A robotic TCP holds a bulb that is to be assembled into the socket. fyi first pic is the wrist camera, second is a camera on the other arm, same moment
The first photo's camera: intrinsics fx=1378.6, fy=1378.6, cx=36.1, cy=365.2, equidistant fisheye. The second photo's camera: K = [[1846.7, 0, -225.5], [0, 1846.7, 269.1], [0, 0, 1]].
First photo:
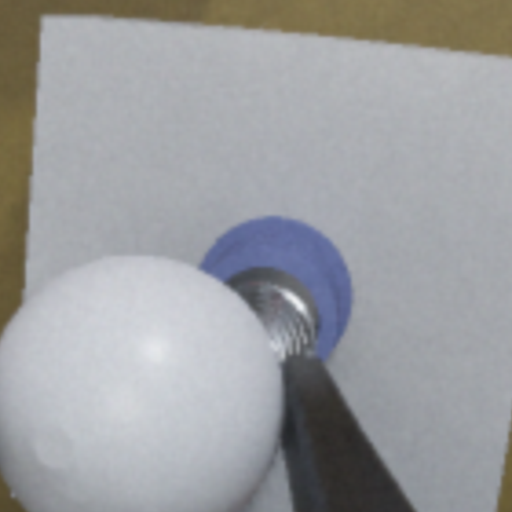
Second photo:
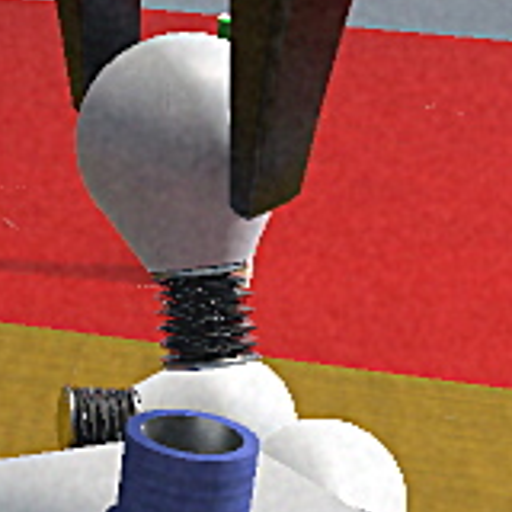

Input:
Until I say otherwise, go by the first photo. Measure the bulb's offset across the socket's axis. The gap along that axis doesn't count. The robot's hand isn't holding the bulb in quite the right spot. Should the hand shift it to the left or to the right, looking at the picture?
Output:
It should shift it to the left.

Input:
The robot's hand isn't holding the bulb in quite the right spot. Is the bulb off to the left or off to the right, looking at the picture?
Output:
It's off to the right.

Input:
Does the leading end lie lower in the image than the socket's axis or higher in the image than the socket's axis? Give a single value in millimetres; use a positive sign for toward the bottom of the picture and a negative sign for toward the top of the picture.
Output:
-0.7

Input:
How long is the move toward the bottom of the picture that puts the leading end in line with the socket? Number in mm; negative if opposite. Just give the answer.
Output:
0.7

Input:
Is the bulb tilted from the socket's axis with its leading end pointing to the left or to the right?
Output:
Right

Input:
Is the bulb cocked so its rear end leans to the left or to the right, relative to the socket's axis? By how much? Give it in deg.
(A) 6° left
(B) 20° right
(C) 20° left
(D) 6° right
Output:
C
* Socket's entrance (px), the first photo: x=263, y=322
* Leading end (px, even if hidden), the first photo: x=266, y=337
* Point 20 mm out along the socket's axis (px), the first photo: x=252, y=353
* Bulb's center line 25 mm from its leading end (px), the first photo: x=186, y=379
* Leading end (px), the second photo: x=211, y=365
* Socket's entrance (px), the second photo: x=192, y=434
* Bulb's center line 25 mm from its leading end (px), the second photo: x=193, y=218
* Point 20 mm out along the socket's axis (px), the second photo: x=207, y=325
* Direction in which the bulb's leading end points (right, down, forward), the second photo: [0.13, 0.99, 0.01]
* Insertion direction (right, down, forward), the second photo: [-0.06, 0.95, 0.31]
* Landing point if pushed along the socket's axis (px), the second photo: x=201, y=436
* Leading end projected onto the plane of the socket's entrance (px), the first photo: x=273, y=318

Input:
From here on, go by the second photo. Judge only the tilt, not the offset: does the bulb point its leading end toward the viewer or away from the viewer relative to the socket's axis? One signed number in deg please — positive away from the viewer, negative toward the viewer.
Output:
-14

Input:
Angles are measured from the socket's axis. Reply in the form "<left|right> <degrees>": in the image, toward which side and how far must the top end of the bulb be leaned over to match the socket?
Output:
right 14

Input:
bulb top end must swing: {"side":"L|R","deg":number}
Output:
{"side":"R","deg":14}
